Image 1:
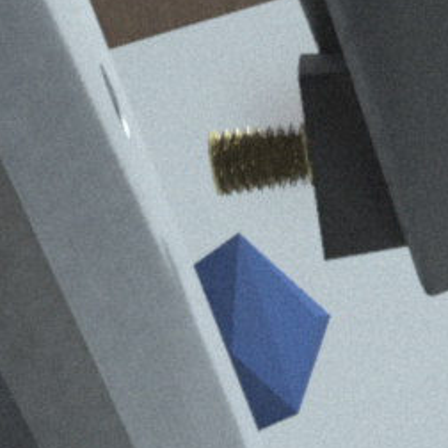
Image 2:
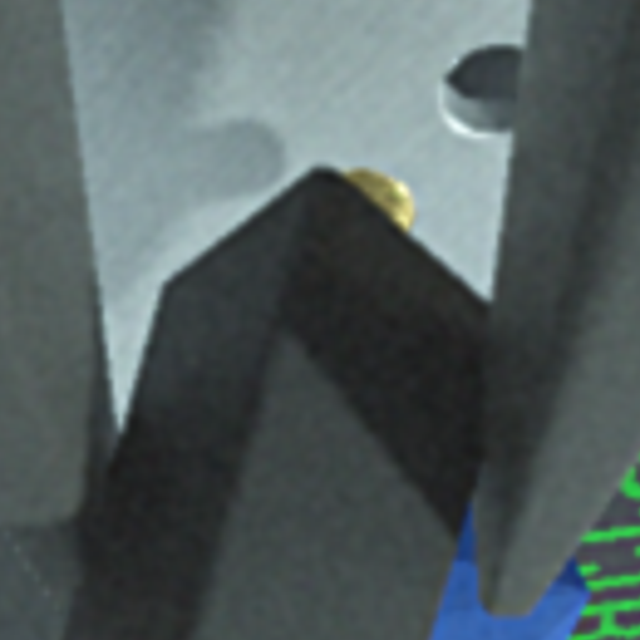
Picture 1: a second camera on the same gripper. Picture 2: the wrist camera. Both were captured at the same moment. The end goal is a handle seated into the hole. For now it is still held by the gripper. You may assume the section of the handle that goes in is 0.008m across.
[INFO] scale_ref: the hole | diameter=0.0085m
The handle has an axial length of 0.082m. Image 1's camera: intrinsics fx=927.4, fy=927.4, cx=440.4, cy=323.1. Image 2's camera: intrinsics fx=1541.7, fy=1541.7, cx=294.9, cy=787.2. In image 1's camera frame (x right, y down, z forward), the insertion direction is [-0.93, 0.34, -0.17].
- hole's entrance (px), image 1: (115,101)
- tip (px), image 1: (214,164)
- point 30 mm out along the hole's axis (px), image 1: (355,28)
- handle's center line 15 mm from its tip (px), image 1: (340,150)
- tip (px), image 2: (368,204)
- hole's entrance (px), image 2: (494,92)
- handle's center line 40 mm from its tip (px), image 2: (247,621)
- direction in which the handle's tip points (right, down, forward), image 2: [0.23, -0.88, 0.42]
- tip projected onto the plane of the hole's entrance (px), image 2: (365,131)
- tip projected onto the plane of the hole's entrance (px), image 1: (145,186)

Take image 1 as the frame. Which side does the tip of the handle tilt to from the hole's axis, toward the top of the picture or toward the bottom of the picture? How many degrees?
up, 11°

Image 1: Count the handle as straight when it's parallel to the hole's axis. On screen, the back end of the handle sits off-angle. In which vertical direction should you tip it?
Up

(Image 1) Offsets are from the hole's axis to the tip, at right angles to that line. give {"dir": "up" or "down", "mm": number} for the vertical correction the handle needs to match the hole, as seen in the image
{"dir": "up", "mm": 10.2}

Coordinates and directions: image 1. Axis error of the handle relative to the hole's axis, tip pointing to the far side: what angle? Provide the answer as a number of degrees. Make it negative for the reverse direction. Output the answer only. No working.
8

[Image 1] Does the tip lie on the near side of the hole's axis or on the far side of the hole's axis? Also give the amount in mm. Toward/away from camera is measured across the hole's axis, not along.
near side, 3.8 mm

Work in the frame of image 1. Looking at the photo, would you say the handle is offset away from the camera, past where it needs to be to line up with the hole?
No

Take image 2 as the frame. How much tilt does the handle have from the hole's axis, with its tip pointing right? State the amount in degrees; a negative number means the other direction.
13

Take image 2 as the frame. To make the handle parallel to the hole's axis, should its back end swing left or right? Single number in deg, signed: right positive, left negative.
13
